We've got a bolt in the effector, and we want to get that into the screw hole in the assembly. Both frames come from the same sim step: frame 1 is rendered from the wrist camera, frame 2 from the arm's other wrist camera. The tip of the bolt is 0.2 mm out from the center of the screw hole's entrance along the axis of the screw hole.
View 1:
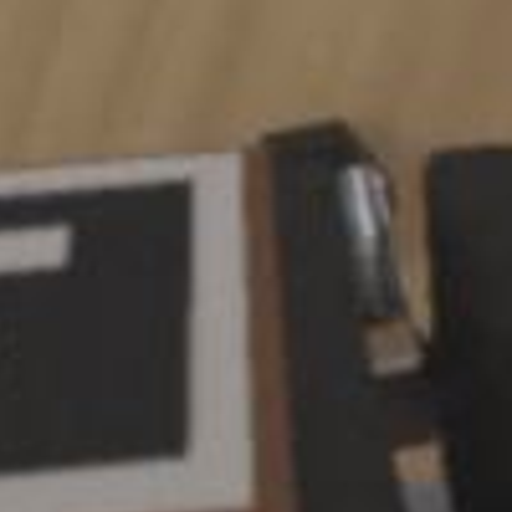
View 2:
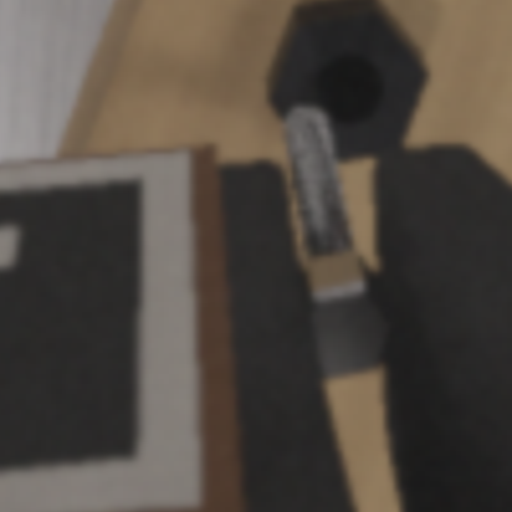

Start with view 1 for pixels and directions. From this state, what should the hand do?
Move the bolt 3.2 mm left and 1.8 mm to the far side. Then slide it straight in.
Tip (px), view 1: [360, 185]
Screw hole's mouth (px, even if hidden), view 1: [317, 222]
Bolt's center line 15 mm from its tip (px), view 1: [390, 347]
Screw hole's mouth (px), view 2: [349, 89]
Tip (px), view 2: [306, 127]
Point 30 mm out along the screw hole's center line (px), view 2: [430, 442]
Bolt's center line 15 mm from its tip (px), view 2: [335, 277]
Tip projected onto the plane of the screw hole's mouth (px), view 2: [306, 126]
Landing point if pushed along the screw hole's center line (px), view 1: [360, 184]
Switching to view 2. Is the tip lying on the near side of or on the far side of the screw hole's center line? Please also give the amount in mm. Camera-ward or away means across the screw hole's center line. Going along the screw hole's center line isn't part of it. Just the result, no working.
Far side, 1.7 mm
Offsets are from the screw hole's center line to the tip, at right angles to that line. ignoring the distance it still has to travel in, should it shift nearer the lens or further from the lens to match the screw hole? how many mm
nearer the lens, 1.7 mm
